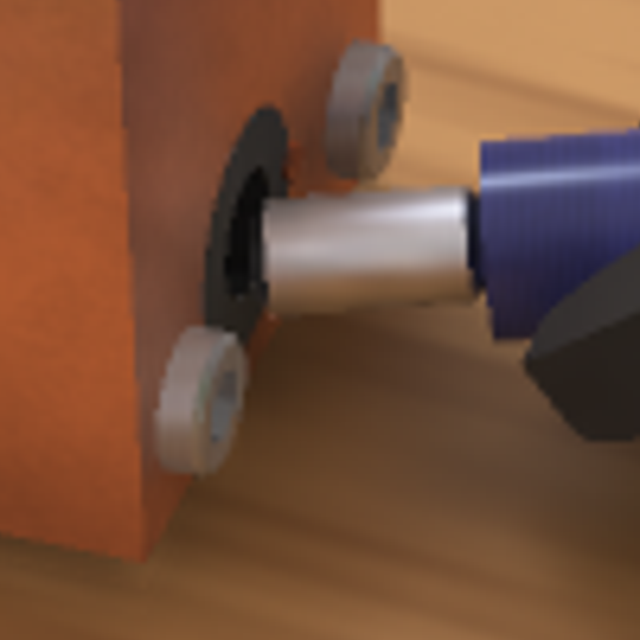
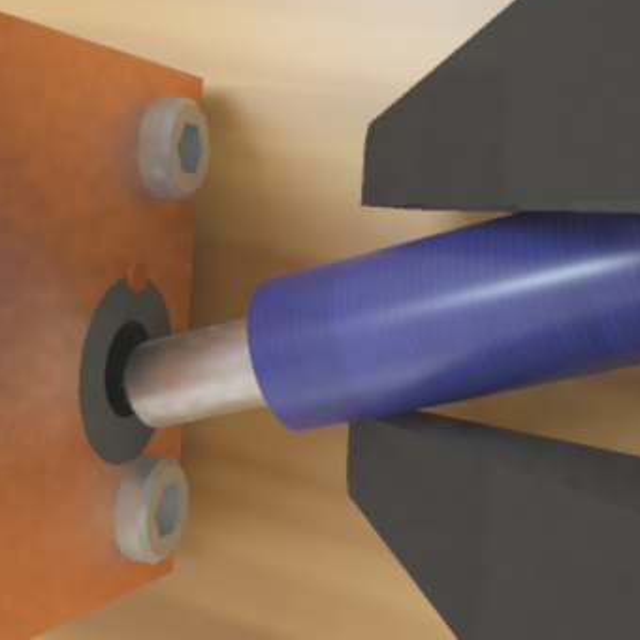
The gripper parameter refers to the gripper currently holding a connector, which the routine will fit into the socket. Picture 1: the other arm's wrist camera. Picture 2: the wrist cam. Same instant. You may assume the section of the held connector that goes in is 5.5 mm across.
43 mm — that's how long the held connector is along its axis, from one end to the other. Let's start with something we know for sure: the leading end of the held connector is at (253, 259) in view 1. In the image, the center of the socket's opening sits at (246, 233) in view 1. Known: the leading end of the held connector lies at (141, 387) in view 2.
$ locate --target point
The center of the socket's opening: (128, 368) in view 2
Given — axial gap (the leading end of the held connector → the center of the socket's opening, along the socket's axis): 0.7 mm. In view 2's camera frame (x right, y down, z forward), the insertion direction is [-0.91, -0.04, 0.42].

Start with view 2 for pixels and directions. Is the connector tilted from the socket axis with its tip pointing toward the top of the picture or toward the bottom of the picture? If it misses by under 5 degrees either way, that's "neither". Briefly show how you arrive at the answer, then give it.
Tip at (141, 387)
30 mm back along its center line: (596, 283)
If it were straight, that would be at (624, 444)
The difference has a component of 154.6 px toward the top of the picture
At about 18.67 px/mm, that's 154.6 / 18.67 = 8.3 mm
Its rear end leans asin(8.3 / 30) = 16° that way, so its tip points toward the bottom of the picture
Final answer: Down
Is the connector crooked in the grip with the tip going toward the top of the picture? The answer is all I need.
No
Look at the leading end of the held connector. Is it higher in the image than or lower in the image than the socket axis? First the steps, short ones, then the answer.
Tip at (141, 387), socket at (128, 368)
Gap along the axis ≈ 0.7 mm
Pushed straight in, it lands at (131, 386)
Its miss has a component of 17.2 px toward the bottom of the picture
Scale that way ≈ 15.63 px/mm
Offset = 17.2 / 15.63 = 1.1 mm
Final answer: Lower
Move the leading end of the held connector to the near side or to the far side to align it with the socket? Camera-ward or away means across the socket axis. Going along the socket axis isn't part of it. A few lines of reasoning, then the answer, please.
View 2: tip at (141, 387), socket at (128, 368)
View 1: tip at (253, 259), socket at (246, 233)
Let g be the gap along the axis, d the offset away from view 2's camera, and s the offset downward in view 2
s ≈ 1.1 mm
In view 2 it looks 1.0 mm out along the axis: 0.88 g + 0.48 d = 1.0
In view 1 it looks 1.1 mm across the axis (down is positive): 0.86 d + 0.52 s = 1.1
Solving: g = 0.8 mm, d = 0.6 mm
Final answer: Near side
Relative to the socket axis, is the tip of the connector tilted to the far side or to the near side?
Far side
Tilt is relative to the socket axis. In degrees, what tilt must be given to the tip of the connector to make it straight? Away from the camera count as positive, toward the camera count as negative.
-8°
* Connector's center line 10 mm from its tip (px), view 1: (466, 243)
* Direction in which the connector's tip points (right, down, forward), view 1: [-0.99, 0.07, 0.12]
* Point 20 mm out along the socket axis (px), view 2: (430, 402)
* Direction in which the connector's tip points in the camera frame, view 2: [-0.84, 0.26, 0.48]
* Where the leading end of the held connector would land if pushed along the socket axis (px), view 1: (238, 256)
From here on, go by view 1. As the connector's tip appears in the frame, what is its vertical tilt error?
Tip tilted down
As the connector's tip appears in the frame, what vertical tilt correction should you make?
Tip tilted up
